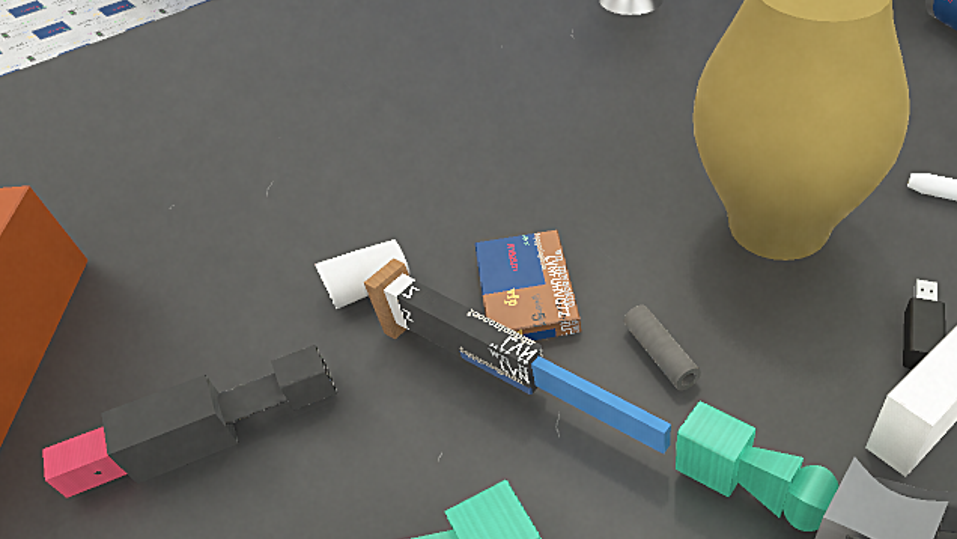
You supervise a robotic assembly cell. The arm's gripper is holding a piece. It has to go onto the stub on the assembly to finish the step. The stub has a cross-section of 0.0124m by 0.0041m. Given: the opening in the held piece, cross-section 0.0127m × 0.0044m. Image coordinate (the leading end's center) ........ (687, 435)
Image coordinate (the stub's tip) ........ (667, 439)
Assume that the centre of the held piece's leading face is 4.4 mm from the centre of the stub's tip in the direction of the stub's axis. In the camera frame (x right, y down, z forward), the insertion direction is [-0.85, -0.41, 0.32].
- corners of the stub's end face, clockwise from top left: (671, 424), (670, 445), (663, 454), (664, 433)
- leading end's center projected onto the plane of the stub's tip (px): (675, 429)
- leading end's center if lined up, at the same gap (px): (678, 445)

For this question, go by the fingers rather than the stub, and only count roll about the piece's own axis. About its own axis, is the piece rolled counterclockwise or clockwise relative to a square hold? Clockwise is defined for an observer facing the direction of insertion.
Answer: counterclockwise

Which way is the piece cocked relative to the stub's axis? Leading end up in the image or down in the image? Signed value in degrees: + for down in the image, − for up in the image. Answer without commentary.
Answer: 0

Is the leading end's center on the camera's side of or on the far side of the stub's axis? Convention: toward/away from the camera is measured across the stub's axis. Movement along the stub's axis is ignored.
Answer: far side
